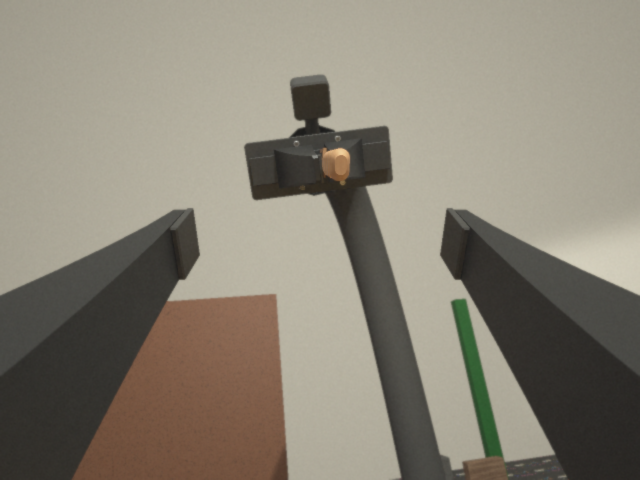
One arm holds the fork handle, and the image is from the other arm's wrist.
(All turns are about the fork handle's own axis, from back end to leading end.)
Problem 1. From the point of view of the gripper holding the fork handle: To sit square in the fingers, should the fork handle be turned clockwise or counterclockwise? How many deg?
Clockwise, 9 deg
